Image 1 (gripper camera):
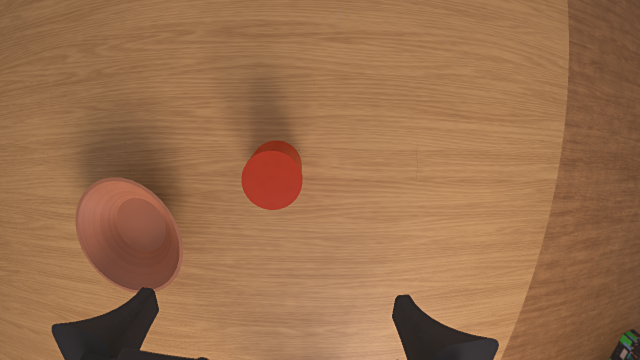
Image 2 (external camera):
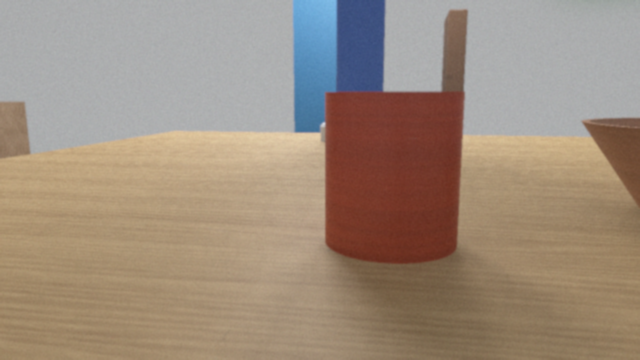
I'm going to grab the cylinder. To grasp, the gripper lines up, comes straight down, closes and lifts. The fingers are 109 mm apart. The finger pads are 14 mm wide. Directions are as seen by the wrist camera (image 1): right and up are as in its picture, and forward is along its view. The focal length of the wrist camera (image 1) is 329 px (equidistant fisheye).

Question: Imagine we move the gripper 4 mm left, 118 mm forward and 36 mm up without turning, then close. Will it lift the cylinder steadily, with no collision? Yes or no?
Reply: No

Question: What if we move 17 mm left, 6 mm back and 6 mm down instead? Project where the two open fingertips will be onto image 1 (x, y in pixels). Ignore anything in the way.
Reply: [124, 312] and [358, 326]

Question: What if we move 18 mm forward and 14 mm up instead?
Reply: [170, 262] and [387, 267]

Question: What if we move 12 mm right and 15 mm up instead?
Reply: [176, 270] and [420, 274]

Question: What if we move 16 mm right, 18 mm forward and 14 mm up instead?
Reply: [199, 264] and [418, 265]

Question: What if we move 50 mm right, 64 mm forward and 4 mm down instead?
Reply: [279, 276] and [445, 272]

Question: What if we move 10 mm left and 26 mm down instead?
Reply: [146, 345] and [369, 356]
